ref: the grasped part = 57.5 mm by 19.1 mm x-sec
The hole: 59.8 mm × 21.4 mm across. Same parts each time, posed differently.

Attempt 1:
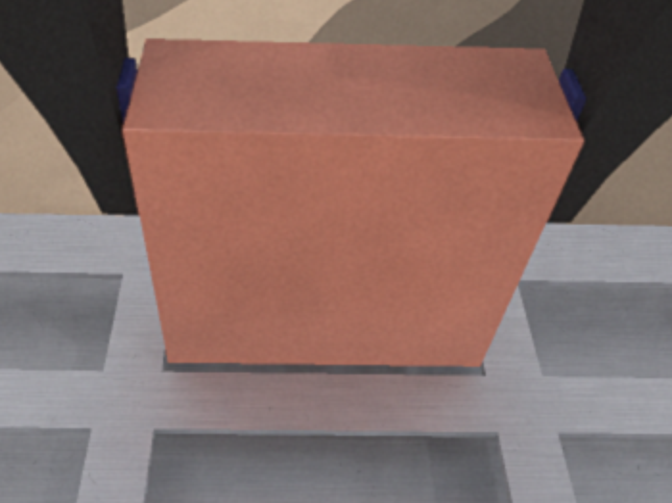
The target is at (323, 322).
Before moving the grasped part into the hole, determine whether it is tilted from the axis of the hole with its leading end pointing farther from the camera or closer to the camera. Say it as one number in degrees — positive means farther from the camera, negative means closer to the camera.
0
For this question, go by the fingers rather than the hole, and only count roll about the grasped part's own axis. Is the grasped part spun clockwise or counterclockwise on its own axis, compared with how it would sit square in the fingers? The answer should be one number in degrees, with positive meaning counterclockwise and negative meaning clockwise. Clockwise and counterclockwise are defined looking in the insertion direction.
0
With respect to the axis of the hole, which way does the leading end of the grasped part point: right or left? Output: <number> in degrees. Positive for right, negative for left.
0
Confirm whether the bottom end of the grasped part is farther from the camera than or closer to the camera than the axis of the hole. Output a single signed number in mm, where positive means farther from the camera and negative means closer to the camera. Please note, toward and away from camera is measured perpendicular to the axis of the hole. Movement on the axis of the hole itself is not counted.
0.0
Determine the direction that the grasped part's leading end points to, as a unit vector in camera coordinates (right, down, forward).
[-0.04, 0.70, 0.71]
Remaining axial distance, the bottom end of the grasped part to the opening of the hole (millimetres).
1.2 mm

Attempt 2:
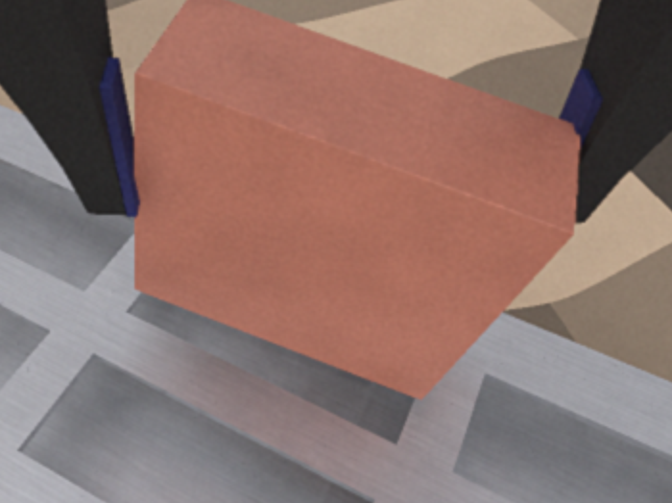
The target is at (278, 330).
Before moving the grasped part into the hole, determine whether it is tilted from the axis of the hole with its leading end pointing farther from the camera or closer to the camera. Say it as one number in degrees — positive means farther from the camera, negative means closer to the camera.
+6
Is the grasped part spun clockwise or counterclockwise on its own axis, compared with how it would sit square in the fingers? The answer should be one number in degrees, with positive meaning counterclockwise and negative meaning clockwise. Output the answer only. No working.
-18
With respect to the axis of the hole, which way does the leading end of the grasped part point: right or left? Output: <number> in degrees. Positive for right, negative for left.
-8
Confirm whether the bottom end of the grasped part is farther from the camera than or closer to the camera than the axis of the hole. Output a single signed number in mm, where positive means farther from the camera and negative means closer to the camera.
+1.3
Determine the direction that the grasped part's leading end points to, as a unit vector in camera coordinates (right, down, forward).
[-0.18, 0.61, 0.77]
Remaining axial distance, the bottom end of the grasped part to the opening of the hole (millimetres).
9.0 mm

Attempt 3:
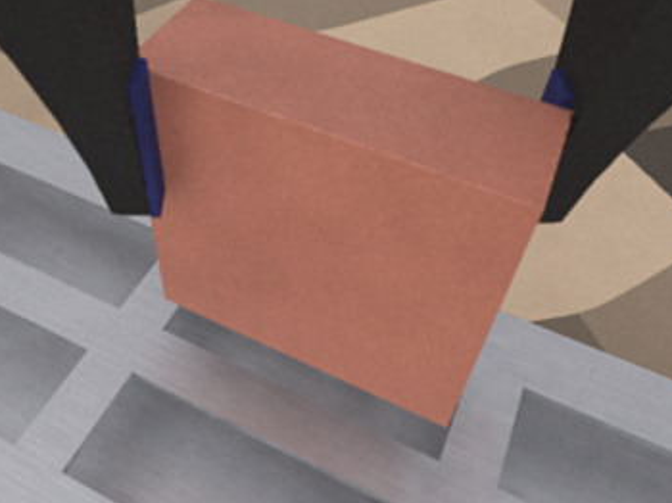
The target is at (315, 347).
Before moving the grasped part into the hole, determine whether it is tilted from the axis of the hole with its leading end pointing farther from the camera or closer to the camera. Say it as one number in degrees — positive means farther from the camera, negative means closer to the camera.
0
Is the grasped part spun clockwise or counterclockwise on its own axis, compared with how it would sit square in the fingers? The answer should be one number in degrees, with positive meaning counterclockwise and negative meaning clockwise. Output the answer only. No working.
-26
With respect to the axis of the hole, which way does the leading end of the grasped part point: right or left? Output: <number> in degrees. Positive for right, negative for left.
0
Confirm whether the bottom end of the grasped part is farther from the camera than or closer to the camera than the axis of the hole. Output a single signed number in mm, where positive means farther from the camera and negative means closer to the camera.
0.0
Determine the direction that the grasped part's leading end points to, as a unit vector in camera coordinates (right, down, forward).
[-0.04, 0.70, 0.71]
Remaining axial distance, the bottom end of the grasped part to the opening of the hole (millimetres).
10.5 mm

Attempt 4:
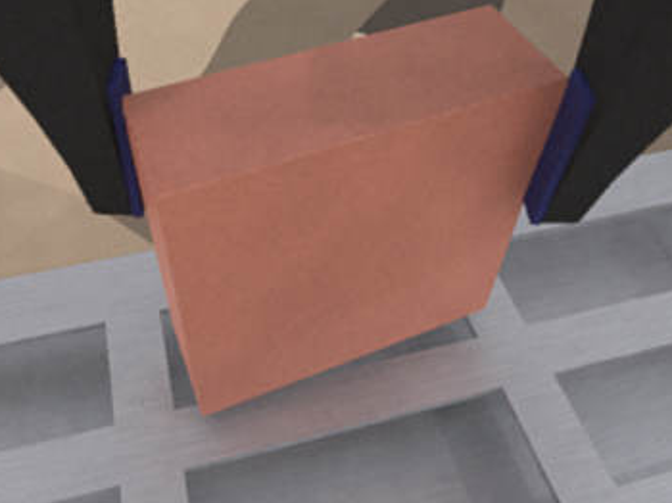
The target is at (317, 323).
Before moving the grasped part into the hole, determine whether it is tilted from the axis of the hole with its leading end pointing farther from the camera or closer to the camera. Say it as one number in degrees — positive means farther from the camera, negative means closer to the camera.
0
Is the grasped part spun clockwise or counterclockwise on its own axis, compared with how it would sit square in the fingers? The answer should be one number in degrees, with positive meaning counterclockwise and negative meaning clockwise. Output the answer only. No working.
+22
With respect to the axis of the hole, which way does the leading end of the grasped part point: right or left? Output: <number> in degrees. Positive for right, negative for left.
+1
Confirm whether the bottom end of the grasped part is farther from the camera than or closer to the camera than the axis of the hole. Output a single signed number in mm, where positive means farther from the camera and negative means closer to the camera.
-0.8
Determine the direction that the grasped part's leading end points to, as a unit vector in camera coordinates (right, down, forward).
[0.00, 0.70, 0.72]
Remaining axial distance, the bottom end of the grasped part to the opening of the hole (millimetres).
3.8 mm

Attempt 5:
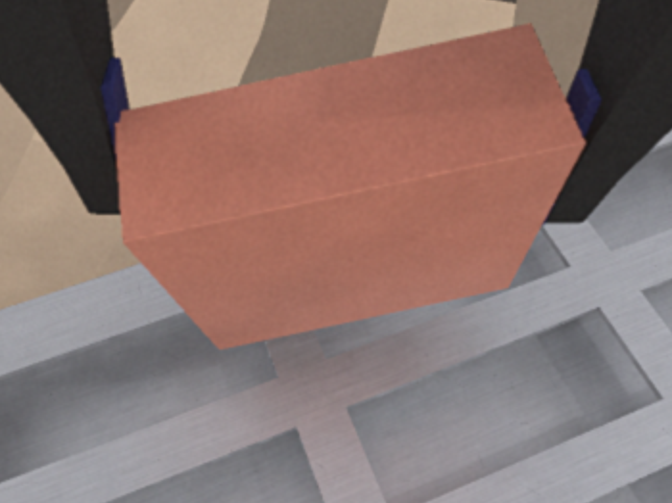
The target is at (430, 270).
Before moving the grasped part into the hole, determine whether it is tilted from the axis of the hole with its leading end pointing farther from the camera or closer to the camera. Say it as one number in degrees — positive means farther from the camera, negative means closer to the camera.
+10
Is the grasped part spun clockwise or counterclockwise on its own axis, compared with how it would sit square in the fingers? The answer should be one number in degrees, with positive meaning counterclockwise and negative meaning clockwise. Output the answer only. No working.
+11
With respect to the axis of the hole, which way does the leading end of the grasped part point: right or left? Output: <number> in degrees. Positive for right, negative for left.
+2
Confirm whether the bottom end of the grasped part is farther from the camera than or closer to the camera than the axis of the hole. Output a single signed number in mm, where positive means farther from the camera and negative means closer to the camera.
-13.0
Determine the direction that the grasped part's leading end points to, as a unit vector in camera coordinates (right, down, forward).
[0.10, 0.47, 0.88]
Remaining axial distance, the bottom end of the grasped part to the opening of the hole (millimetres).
15.6 mm

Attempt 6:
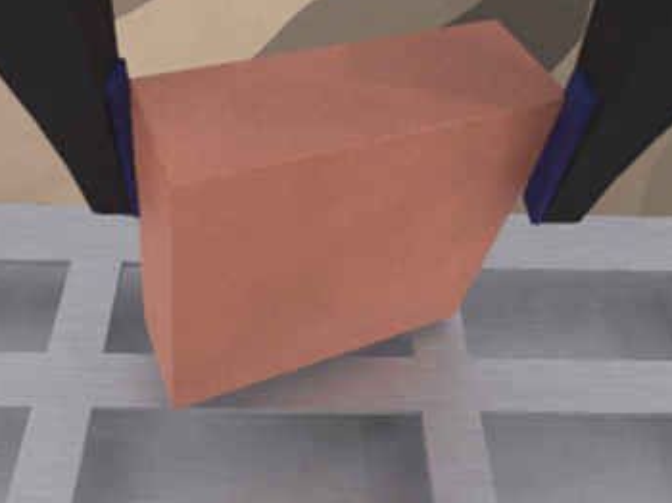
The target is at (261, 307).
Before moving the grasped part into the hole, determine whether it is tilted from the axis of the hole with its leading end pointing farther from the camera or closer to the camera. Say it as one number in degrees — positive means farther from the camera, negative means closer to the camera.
+1
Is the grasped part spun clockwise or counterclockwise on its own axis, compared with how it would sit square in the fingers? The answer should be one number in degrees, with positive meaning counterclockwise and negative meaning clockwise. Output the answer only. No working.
+23
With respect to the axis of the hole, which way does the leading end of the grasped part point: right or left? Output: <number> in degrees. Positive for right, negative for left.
-5
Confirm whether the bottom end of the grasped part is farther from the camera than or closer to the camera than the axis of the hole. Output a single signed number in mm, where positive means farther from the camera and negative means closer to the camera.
-4.6
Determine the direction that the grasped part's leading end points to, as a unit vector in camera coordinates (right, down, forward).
[-0.12, 0.69, 0.72]
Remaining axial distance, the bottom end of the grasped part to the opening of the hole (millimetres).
4.3 mm

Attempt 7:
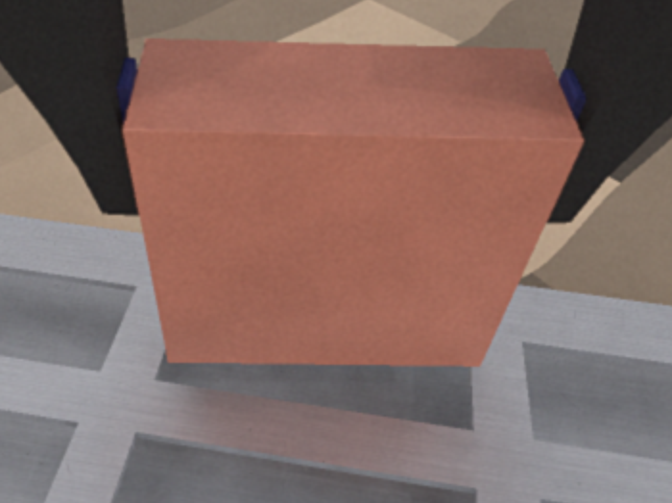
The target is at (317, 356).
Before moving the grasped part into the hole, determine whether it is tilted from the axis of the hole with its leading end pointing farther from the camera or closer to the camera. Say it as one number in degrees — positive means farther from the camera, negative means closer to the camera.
+6
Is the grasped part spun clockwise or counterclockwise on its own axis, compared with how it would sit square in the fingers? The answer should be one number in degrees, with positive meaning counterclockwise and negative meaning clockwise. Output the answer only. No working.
0
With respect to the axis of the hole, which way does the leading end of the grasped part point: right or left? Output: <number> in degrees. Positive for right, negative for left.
-1
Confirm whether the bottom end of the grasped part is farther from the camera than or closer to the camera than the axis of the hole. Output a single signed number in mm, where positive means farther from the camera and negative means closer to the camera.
+3.2
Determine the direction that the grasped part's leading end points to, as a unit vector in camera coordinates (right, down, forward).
[-0.04, 0.70, 0.71]
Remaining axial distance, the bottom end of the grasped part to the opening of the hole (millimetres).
7.6 mm

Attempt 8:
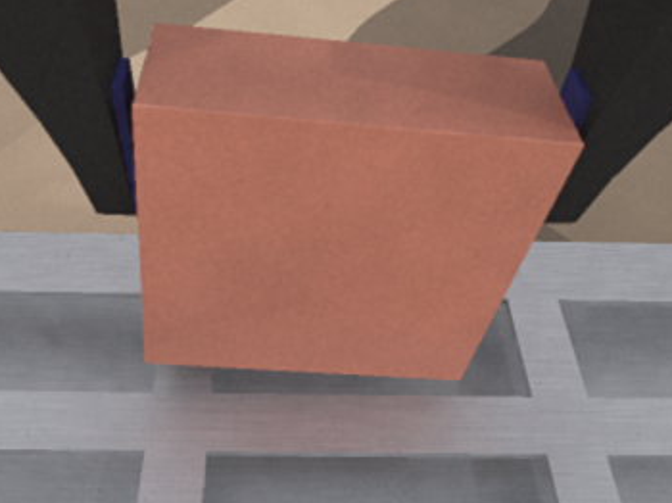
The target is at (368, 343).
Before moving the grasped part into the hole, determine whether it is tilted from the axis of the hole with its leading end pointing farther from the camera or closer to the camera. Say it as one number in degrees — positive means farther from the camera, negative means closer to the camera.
-4
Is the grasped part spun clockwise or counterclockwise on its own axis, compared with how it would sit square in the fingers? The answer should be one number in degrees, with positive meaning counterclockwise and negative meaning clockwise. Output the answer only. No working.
0
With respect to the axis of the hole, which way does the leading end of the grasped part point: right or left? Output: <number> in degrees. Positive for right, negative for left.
-4
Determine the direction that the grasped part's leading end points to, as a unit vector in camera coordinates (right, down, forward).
[-0.12, 0.74, 0.67]
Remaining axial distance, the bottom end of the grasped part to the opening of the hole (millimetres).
4.7 mm
